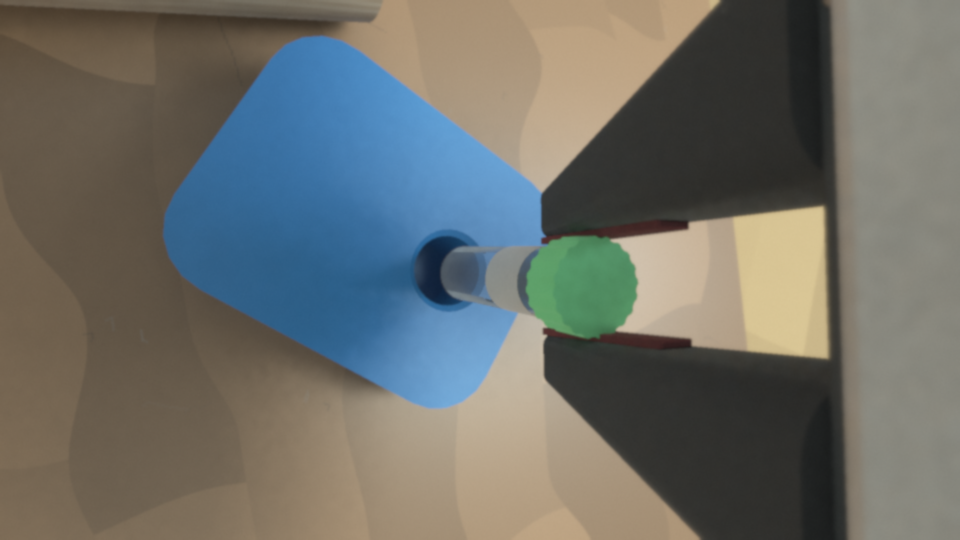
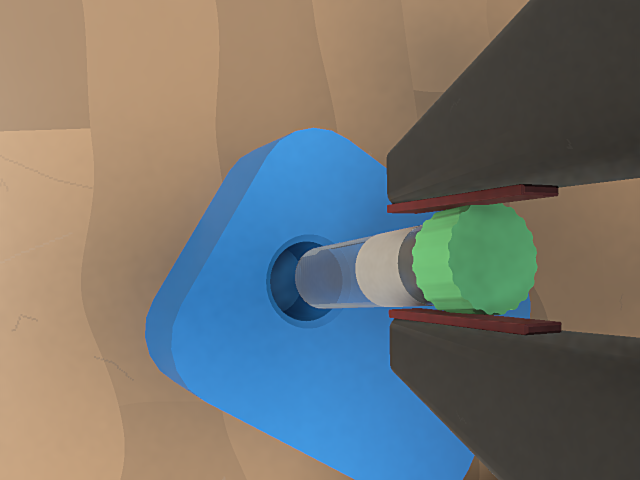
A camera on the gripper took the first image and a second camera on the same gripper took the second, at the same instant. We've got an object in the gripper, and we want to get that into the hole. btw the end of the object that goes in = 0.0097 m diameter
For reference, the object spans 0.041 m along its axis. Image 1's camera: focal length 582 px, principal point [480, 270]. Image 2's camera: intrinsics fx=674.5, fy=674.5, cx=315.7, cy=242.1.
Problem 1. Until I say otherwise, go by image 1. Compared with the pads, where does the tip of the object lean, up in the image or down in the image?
Up
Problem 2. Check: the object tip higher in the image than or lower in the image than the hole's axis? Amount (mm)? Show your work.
Tip at [464, 273], hole at [449, 270]
Gap along the axis ≈ 5.3 mm
Pushed straight in, it lands at [452, 273]
Its miss has a component of 3.6 px down in the image
Scale that way ≈ 5.28 px/mm
Offset = 3.6 / 5.28 = 0.7 mm
Answer: Lower, 0.7 mm
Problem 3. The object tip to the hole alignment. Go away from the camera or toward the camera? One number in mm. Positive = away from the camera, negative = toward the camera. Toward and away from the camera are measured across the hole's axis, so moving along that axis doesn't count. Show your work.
Image 1: tip at [464, 273], hole at [449, 270]
Image 2: tip at [320, 278], hole at [310, 281]
Let g be the gap along the axis, d the offset away from image 1's camera, and s the offset downward in image 1
s ≈ 0.7 mm
In image 1 it looks 2.6 mm out along the axis: 0.38 g + 0.92 d - 0.01 s = 2.6
In image 2 it looks 1.6 mm out along the axis: 0.42 g - 0.9 d - 0.12 s = 1.6
Solving: g = 5.3 mm, d = 0.6 mm
Answer: -0.6
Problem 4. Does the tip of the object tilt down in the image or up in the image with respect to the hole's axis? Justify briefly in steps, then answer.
Tip at [464, 273]
30 mm back along its center line: [550, 282]
If it were straight, that would be at [554, 266]
The difference has a component of 15.1 px down in the image
At about 7.41 px/mm, that's 15.1 / 7.41 = 2.0 mm
Its rear end leans asin(2.0 / 30) = 4° that way, so its tip points up in the image
Answer: Up
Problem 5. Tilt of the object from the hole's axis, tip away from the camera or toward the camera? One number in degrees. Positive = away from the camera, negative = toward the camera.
+1
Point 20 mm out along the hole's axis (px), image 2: [370, 284]
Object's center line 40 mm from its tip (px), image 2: [490, 257]
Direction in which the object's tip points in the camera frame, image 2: [-0.45, 0.10, 0.89]
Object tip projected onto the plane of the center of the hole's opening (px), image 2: [306, 277]
